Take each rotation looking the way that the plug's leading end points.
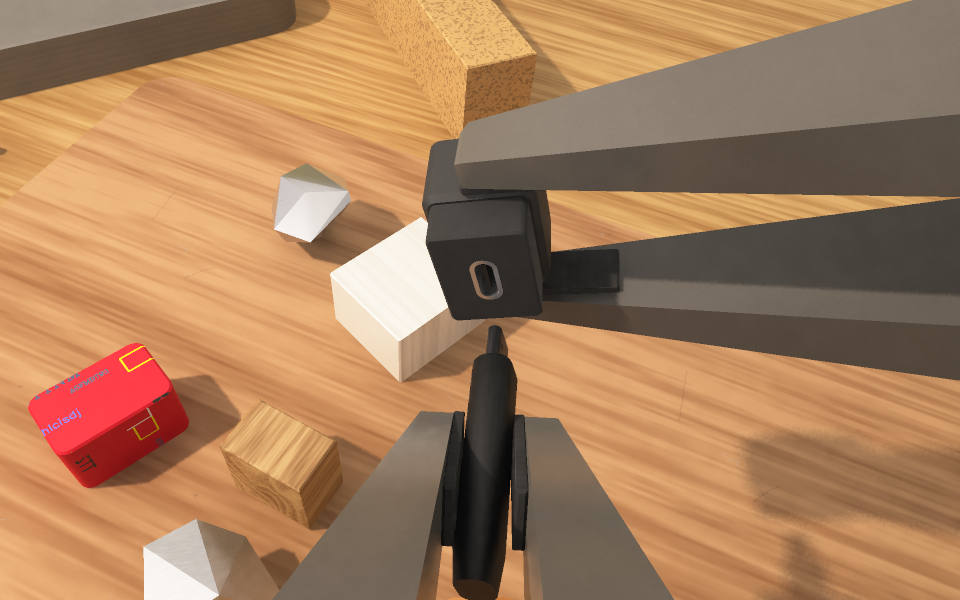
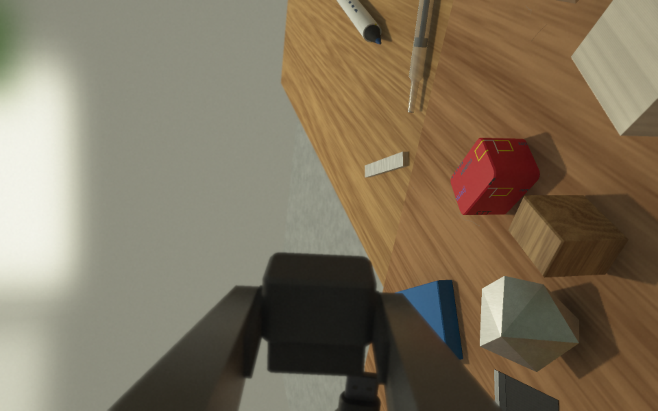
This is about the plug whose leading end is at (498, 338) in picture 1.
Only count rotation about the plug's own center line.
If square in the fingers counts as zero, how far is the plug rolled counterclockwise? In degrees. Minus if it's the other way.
14
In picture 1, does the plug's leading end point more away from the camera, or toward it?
away
